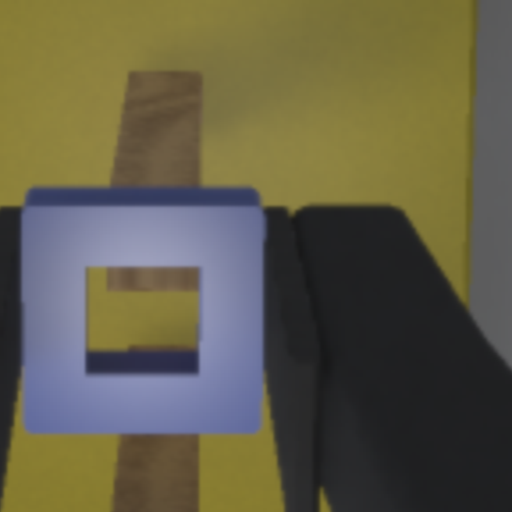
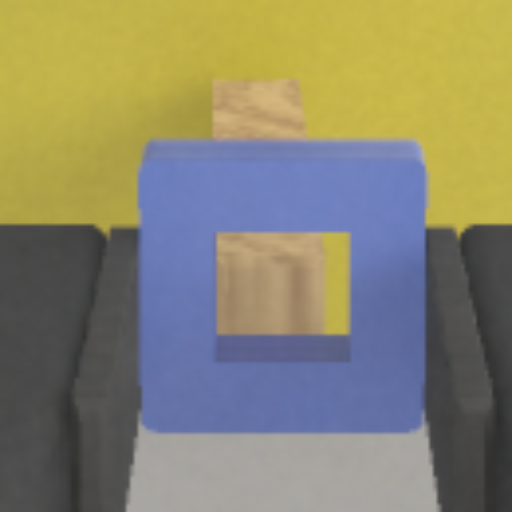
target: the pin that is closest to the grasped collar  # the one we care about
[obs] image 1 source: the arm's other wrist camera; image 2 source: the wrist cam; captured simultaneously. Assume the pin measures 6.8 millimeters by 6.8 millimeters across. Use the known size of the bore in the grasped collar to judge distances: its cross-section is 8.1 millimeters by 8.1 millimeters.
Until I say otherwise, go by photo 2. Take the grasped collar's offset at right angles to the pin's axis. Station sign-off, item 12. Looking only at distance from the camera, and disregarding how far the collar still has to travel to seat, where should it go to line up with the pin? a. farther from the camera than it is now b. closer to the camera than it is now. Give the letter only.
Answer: a

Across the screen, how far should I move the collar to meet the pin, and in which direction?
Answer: 0.9 mm to the left

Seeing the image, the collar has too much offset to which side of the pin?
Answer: The right
